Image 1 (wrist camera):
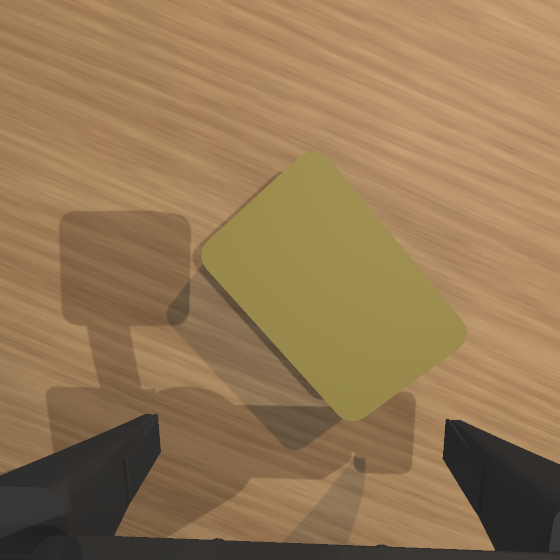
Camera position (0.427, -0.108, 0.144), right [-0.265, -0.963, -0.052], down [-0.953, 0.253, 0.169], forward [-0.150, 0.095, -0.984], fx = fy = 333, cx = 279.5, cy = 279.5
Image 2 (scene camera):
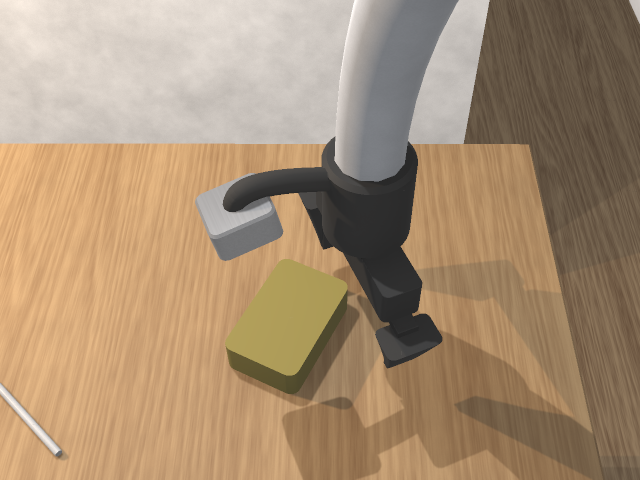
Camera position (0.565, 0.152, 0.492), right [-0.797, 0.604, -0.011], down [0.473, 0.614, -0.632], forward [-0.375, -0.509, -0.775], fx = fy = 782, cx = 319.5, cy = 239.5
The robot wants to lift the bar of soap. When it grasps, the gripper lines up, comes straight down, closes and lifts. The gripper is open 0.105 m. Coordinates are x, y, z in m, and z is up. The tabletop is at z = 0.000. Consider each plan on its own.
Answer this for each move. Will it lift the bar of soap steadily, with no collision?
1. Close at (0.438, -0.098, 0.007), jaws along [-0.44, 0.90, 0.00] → Yes
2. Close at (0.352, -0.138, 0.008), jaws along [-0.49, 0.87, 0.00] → No
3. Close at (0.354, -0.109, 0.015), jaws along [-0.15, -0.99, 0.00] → No
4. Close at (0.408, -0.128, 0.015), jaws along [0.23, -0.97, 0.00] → Yes
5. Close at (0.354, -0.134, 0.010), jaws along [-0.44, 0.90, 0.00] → No
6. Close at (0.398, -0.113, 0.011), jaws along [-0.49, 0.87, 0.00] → Yes
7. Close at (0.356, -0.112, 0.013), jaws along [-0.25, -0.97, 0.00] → No
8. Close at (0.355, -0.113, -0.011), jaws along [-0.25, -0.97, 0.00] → No
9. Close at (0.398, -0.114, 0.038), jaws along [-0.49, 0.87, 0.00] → No
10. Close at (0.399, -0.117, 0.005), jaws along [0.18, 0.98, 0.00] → Yes
